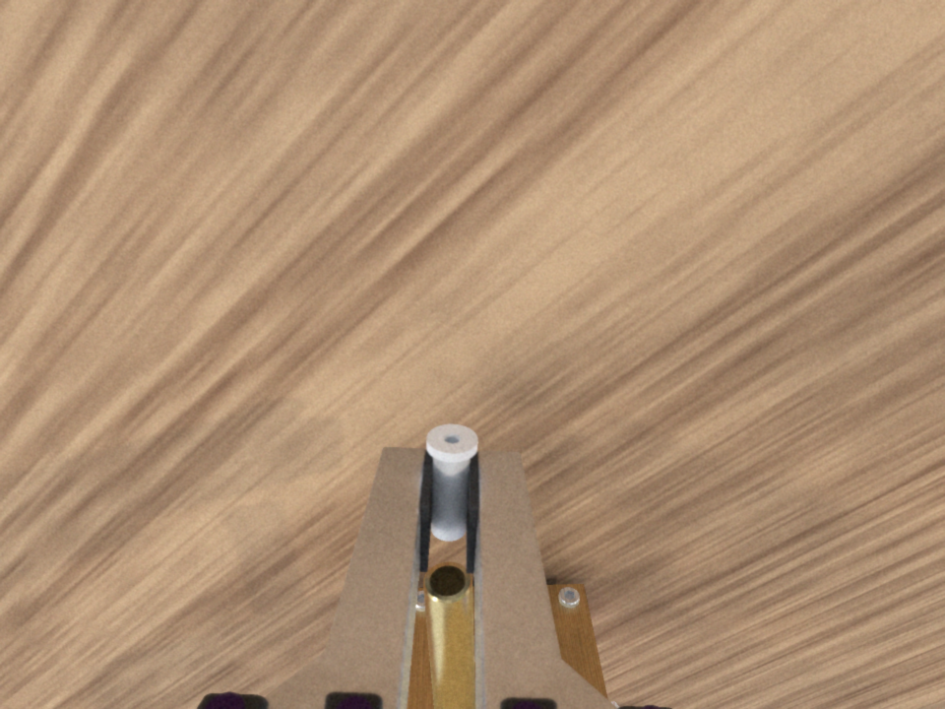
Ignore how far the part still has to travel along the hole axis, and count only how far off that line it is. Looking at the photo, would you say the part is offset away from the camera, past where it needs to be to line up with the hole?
Yes
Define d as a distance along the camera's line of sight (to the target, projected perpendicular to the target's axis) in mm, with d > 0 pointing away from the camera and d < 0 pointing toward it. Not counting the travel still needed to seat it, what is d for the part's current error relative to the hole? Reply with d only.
6.5
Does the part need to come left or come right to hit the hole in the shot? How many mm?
Left, 0.8 mm
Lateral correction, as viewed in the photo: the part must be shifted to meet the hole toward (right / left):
Left
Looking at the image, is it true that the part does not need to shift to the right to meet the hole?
Yes
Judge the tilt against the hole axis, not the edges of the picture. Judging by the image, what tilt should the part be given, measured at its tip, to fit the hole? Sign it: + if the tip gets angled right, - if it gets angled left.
4°
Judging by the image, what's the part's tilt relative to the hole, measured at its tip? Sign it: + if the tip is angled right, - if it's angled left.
-4°
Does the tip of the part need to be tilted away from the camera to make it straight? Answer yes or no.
yes
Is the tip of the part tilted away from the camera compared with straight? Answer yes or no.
no
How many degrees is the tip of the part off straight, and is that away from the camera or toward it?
4°, toward the camera
